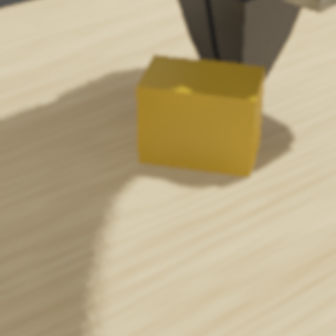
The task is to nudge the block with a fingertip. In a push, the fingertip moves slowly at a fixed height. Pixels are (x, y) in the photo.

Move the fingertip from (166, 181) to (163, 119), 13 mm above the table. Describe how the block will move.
It slides, and turns clockwise by about 30° (seen from above).
